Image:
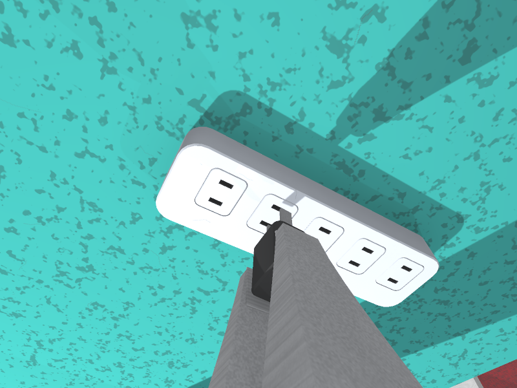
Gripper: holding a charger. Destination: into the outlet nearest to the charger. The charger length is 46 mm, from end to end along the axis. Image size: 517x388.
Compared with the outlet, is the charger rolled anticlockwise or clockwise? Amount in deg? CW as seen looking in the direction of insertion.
0 deg

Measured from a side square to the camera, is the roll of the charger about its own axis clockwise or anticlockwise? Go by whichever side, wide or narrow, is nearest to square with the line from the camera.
Clockwise

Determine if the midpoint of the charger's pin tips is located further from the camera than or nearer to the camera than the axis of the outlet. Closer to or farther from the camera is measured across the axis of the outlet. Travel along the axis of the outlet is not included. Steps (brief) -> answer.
Tip at (278, 219), outlet at (272, 216)
Gap along the axis ≈ 9.7 mm
Pushed straight in, it lands at (277, 208)
Its miss has a component of 7.5 px nearer to the camera
Scale that way ≈ 1.45 px/mm
Offset = 7.5 / 1.45 = 5.2 mm
Final answer: Nearer
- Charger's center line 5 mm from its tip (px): (279, 225)
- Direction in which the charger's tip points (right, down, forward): [0.03, -0.53, 0.85]
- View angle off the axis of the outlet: 37 deg
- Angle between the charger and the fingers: 3 deg
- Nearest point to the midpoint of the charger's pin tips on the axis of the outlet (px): (273, 227)
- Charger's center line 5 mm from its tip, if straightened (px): (279, 225)
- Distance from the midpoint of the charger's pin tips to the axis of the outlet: 6.2 mm
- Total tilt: 3 deg
